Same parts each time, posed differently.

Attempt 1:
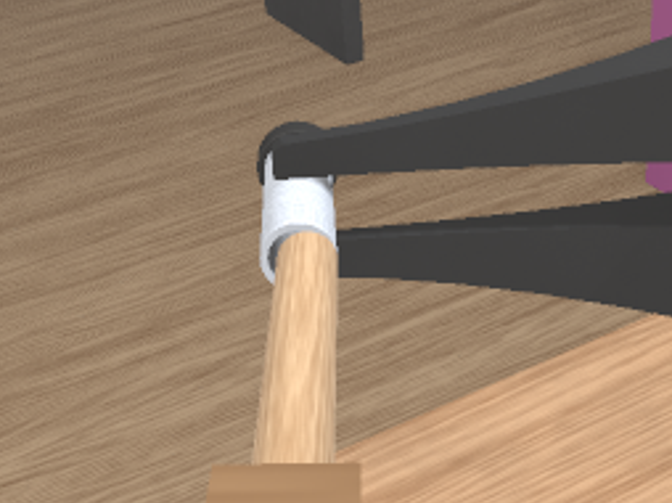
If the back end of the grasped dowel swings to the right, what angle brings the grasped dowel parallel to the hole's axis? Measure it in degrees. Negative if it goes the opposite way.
2
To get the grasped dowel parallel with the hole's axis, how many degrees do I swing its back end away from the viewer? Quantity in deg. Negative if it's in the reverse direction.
2
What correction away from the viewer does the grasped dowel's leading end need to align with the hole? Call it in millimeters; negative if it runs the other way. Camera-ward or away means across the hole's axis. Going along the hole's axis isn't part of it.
0.9
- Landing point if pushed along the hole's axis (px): (307, 253)

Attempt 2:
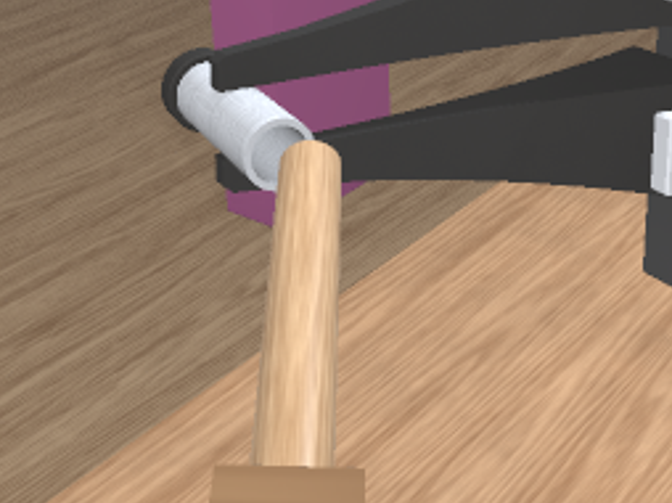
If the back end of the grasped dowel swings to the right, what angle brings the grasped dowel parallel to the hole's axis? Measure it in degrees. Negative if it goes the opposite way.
24
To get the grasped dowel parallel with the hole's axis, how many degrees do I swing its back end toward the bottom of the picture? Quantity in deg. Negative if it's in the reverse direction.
-13
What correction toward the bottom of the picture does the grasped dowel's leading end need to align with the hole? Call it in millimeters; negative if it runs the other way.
1.8
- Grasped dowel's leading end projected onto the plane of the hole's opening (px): (282, 143)

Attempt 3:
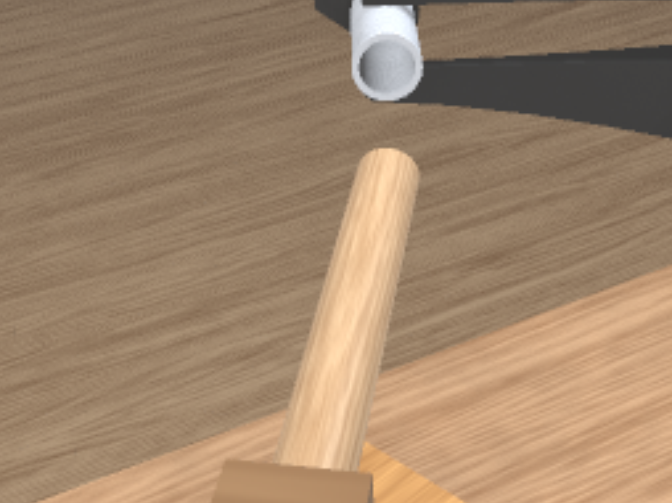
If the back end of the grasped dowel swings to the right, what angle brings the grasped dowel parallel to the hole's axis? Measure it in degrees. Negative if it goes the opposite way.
10
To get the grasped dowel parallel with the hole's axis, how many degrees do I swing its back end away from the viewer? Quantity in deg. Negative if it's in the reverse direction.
-10
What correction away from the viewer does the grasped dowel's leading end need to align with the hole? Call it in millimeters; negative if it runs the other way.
-6.8
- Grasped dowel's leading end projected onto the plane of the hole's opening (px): (382, 104)

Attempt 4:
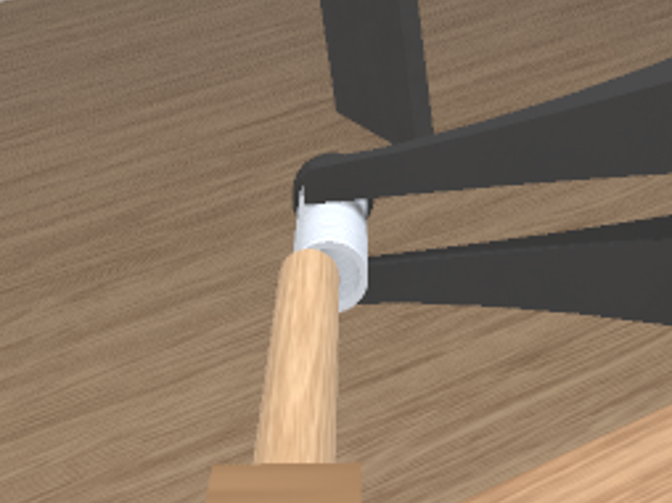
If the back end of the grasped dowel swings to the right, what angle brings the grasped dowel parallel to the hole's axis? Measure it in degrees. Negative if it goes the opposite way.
0
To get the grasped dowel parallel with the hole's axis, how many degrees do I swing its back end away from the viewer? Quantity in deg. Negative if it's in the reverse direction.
0
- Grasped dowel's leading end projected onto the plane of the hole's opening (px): (309, 276)

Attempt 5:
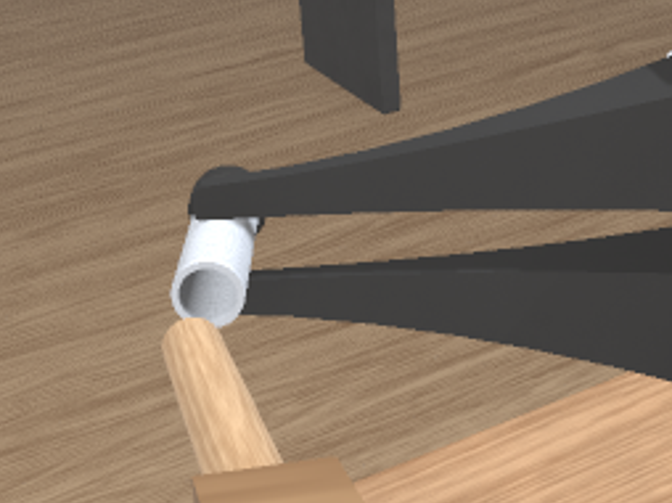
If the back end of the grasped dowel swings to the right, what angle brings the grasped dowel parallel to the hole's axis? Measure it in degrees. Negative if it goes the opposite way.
-11
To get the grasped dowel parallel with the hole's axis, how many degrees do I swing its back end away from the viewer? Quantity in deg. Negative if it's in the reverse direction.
14
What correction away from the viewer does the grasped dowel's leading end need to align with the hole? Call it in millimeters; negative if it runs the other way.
-3.0
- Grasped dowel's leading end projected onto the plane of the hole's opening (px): (200, 310)

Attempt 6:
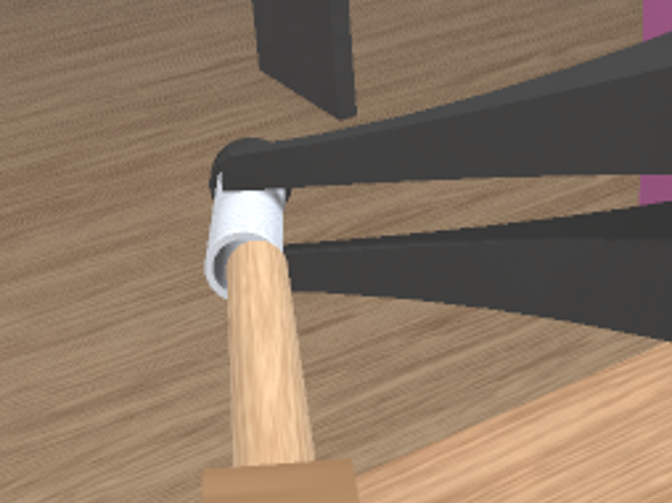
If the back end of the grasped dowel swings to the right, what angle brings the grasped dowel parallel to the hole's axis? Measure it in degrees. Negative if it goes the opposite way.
-4
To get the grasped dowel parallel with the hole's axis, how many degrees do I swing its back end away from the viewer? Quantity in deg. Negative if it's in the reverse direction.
1
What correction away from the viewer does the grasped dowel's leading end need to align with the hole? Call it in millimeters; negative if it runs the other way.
0.3
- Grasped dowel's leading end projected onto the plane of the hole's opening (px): (257, 267)

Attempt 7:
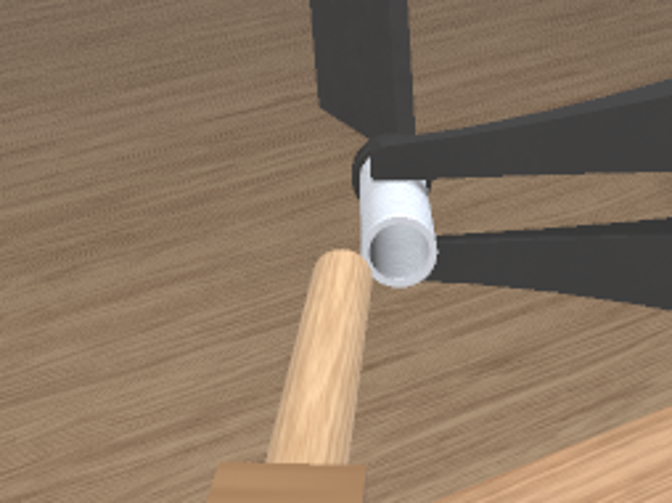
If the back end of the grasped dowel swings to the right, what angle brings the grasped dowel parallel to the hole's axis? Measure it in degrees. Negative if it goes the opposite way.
4
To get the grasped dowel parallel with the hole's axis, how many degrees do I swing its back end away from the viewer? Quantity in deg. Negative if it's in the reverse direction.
0
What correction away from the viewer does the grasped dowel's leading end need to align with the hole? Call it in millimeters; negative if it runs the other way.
-1.2
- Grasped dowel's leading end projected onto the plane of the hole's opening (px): (342, 261)

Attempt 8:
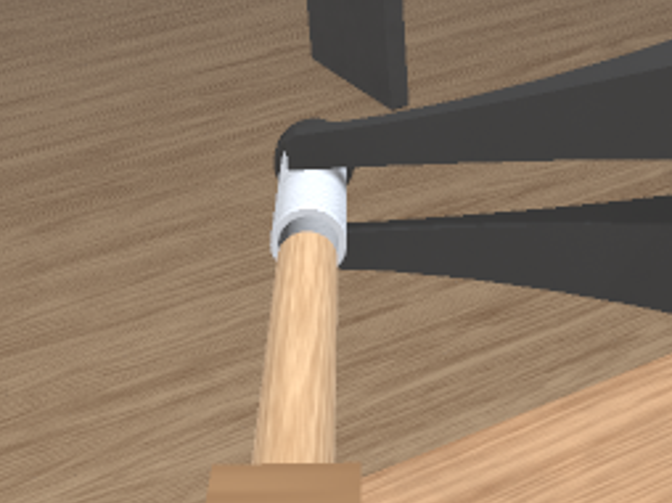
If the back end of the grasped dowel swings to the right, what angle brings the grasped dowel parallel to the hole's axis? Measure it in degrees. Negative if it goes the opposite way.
0
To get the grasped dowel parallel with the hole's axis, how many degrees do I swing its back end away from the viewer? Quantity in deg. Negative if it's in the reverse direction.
0
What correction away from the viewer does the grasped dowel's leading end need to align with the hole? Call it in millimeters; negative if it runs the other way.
0.0
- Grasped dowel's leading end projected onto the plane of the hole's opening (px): (308, 244)
